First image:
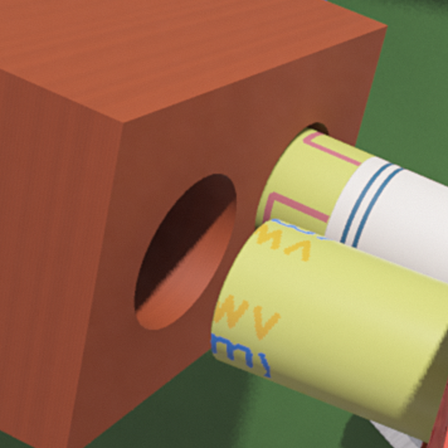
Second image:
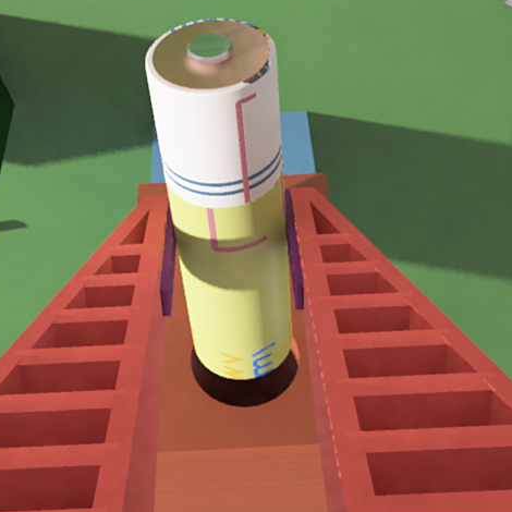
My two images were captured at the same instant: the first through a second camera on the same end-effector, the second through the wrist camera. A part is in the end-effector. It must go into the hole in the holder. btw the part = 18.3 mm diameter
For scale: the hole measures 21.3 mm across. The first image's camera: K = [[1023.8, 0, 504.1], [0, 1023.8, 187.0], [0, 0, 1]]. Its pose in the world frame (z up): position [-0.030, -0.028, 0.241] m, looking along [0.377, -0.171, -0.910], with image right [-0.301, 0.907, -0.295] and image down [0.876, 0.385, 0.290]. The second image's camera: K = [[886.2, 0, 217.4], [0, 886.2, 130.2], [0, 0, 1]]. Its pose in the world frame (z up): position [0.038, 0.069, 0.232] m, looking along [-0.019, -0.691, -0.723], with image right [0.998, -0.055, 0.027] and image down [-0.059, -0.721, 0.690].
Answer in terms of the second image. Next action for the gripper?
Swing the part's tail end 4 degrees toward the camera, pivoting on its leading end. Shift the part 1.9 mm away from the camera. Then guide it straight in.
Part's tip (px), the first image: x=247, y=288
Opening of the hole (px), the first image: x=188, y=251
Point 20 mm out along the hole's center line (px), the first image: x=328, y=316
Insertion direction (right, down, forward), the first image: [-0.91, -0.38, 0.17]
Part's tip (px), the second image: x=243, y=338
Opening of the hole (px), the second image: x=244, y=357
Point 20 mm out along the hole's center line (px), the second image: x=240, y=297
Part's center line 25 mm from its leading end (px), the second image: x=232, y=247
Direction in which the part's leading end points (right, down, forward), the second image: [0.09, 0.76, 0.64]
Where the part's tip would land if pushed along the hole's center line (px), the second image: x=245, y=366
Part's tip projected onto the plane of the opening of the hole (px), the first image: x=179, y=257
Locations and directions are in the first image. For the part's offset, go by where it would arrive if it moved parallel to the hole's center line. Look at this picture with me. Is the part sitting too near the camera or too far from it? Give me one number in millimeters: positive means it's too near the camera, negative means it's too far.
+1.6 mm
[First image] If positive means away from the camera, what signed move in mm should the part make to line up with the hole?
+1.6 mm
